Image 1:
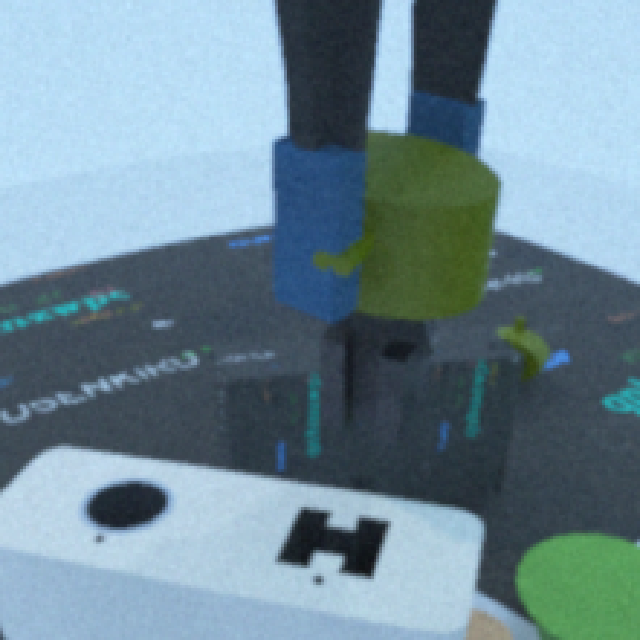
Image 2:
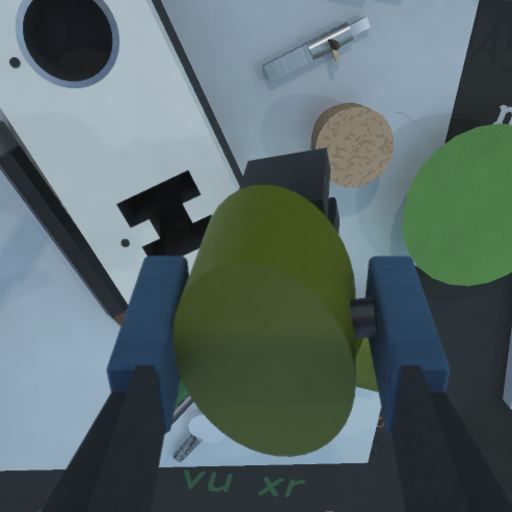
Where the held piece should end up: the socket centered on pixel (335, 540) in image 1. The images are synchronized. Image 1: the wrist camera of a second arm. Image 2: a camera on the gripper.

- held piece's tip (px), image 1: [374, 411]
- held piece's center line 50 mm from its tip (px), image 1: [386, 197]
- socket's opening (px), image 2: [171, 221]
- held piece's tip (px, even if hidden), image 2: [295, 188]
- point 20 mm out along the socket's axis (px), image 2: [172, 256]
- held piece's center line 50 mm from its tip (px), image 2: [270, 342]
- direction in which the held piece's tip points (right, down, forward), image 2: [0.10, -0.61, 0.79]
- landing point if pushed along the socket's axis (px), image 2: [284, 171]
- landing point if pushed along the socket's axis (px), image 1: [370, 463]
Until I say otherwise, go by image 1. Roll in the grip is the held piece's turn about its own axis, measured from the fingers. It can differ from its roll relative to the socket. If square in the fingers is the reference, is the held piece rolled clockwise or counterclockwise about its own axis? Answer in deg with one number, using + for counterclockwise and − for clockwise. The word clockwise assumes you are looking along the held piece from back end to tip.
12
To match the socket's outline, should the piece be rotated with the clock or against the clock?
against
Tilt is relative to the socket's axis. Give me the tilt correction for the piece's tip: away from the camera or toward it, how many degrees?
Toward the camera, 17°
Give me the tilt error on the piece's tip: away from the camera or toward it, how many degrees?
Away from the camera, 17°
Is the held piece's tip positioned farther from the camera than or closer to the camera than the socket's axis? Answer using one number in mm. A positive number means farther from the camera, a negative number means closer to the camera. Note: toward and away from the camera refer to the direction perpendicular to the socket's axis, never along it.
27.8
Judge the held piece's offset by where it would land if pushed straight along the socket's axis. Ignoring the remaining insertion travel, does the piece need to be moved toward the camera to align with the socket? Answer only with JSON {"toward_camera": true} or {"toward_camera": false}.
{"toward_camera": true}
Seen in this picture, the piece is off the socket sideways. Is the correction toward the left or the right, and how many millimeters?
Toward the left, 6.2 mm
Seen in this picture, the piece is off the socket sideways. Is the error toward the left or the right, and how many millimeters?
Toward the right, 6.2 mm
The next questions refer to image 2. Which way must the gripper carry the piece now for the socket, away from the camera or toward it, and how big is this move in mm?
Away from the camera, 4.1 mm.
